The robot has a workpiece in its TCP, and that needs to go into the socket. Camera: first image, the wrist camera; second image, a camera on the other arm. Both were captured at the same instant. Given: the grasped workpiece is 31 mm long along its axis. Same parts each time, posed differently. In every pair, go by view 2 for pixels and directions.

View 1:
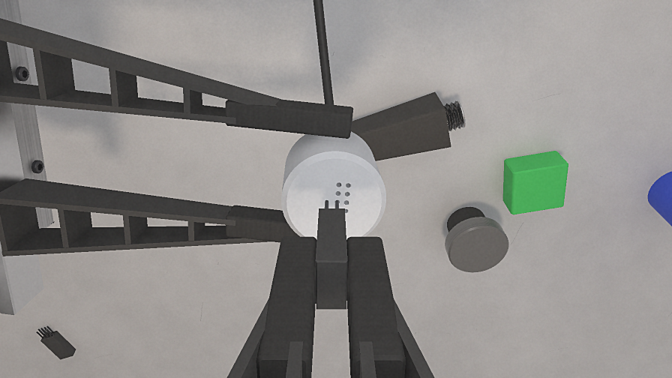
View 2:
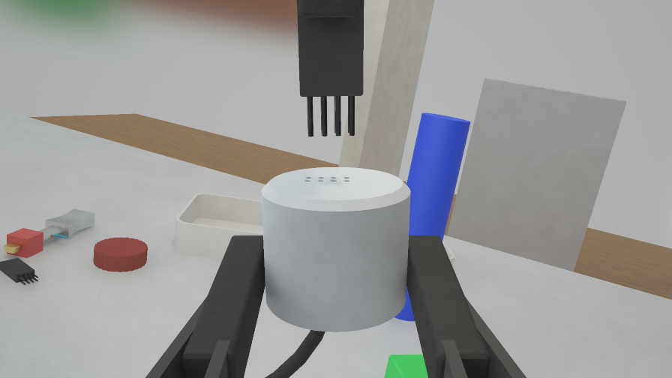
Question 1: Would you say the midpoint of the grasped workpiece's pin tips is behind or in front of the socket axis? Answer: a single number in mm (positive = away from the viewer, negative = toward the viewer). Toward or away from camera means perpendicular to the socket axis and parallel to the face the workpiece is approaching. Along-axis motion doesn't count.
-3.3

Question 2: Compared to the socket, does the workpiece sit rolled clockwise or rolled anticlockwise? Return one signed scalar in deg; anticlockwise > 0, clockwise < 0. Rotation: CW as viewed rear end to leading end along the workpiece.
5

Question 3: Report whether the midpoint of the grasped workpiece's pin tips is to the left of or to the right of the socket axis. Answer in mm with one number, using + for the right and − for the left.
0.6

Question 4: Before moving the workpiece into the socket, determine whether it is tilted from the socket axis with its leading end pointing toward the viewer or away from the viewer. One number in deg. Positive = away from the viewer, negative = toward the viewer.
3
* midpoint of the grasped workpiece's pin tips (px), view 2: [331, 134]
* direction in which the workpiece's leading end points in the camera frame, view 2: [0.01, 0.95, 0.31]

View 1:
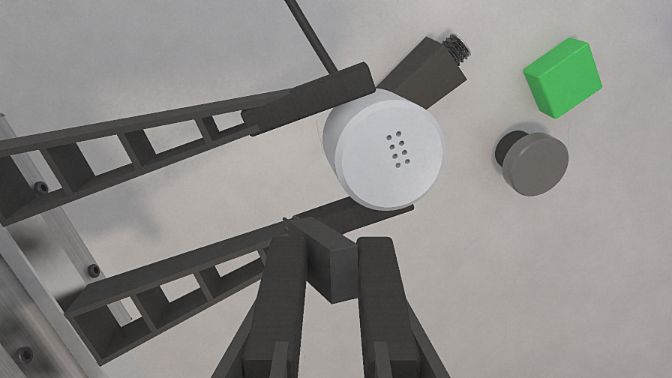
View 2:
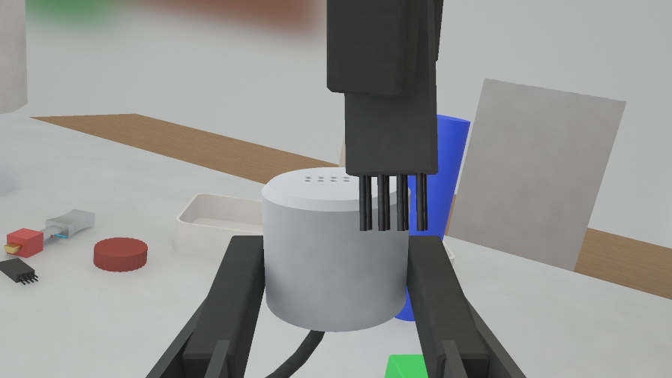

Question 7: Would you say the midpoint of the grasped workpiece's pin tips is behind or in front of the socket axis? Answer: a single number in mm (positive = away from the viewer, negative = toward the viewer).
-32.4

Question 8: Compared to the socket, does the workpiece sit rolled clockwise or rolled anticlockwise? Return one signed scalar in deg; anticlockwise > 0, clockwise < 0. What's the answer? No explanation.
-20

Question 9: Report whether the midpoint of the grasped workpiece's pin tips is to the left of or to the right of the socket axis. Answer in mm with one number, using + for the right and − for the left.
10.6

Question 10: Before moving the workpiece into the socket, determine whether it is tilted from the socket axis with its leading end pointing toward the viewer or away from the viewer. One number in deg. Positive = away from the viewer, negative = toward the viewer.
-17
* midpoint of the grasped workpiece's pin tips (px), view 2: [393, 230]
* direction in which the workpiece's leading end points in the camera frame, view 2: [0.01, 1.00, -0.04]

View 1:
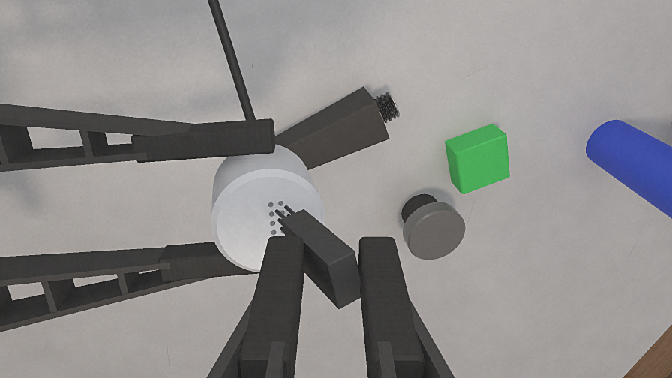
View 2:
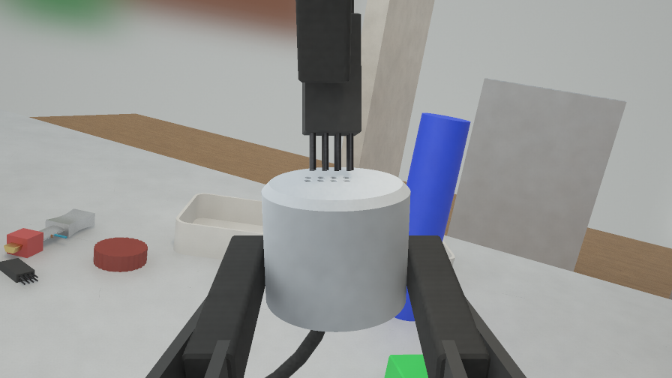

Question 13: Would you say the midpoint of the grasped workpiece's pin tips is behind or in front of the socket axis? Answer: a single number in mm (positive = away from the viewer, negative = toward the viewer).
1.7

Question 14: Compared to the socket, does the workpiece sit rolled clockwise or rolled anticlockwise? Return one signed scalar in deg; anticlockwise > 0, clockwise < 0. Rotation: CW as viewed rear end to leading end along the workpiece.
10

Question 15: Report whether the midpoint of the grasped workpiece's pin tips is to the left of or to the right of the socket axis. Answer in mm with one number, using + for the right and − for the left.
0.7

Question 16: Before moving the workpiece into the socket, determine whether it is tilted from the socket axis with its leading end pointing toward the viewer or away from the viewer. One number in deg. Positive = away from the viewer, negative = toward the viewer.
-16
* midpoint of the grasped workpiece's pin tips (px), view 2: [331, 170]
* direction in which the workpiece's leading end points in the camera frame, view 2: [0.00, 1.00, -0.02]

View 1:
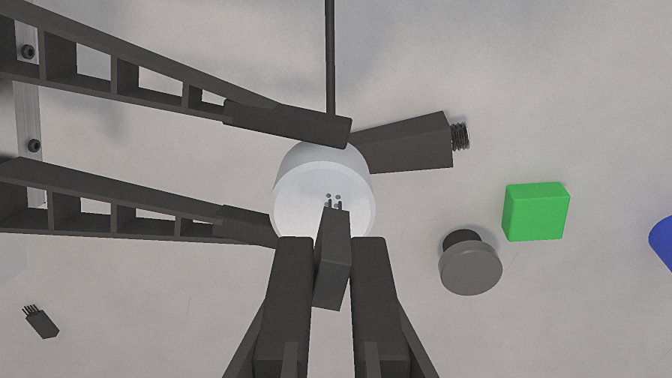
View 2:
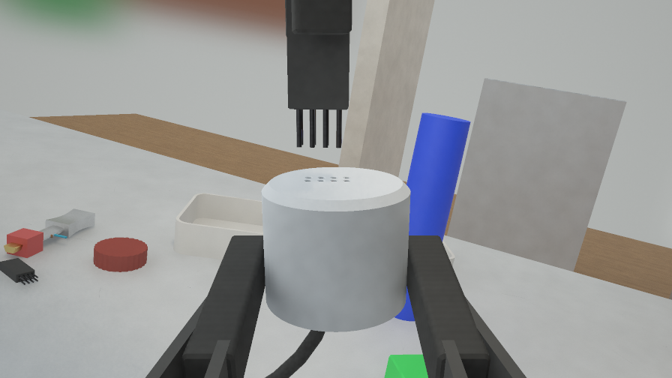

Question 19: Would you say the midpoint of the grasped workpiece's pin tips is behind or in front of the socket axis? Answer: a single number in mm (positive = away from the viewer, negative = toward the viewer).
0.1

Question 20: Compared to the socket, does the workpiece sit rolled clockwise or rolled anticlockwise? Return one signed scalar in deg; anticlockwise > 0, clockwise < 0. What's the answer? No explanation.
-3

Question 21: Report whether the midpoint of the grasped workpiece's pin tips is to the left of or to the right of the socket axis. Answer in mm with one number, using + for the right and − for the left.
-1.6

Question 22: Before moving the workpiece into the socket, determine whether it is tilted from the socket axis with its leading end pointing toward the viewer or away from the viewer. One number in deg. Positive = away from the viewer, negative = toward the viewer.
0
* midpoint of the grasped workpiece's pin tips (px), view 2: [319, 146]
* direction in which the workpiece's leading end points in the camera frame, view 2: [-0.01, 0.96, 0.26]

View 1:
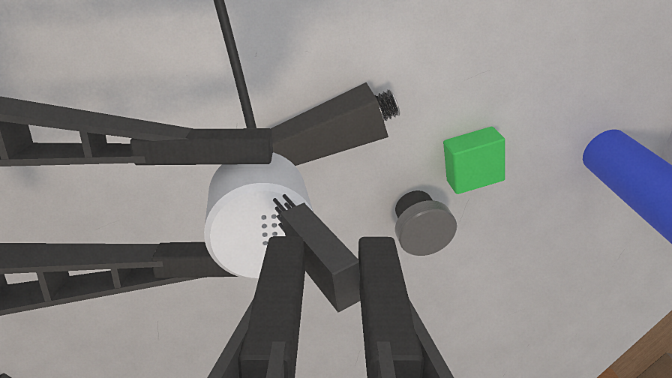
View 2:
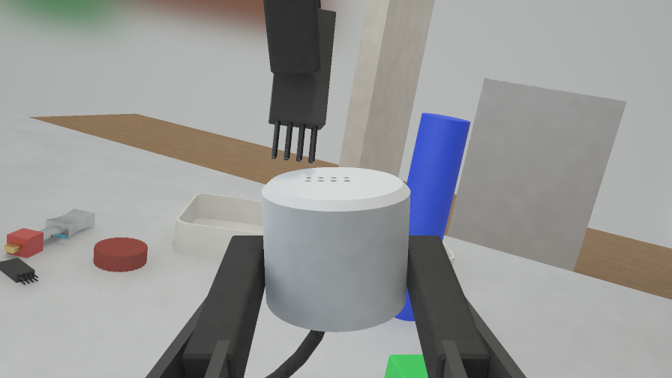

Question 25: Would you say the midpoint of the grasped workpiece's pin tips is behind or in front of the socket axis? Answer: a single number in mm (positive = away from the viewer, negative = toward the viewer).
3.6

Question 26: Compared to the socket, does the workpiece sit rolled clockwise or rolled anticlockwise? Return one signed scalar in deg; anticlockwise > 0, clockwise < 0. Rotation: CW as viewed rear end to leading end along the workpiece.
10

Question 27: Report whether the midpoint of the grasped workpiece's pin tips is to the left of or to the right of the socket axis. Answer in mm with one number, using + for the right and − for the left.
-7.0

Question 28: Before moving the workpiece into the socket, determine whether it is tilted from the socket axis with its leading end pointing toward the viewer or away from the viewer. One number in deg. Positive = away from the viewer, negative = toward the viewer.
-19
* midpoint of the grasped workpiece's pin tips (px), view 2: [292, 160]
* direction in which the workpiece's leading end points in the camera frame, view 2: [-0.09, 0.99, -0.08]

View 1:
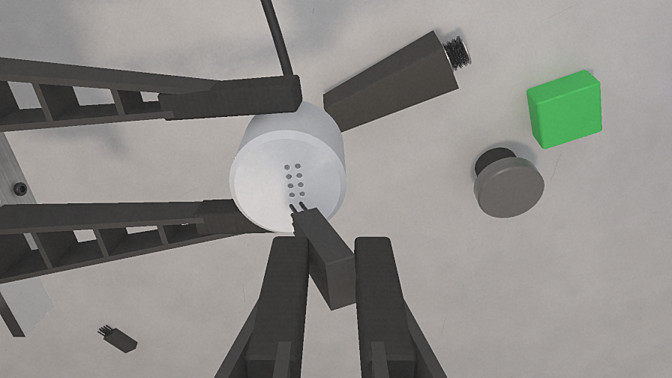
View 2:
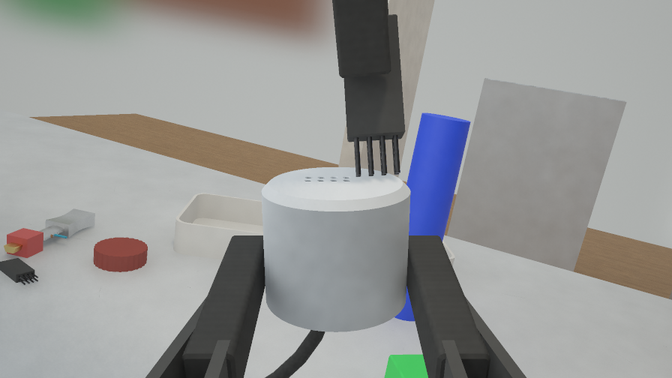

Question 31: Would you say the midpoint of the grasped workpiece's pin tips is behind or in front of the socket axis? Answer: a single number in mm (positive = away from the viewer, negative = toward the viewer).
-0.3

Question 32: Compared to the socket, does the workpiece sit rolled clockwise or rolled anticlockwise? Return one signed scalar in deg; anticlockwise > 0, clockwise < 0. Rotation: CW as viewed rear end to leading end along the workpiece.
-1

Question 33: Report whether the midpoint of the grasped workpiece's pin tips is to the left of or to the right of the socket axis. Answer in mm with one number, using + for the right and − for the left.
9.9

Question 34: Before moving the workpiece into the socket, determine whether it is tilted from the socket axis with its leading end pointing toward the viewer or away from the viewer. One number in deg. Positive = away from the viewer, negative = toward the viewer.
-20
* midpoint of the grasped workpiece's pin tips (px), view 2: [377, 174]
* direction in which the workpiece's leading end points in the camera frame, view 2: [0.06, 0.99, -0.09]
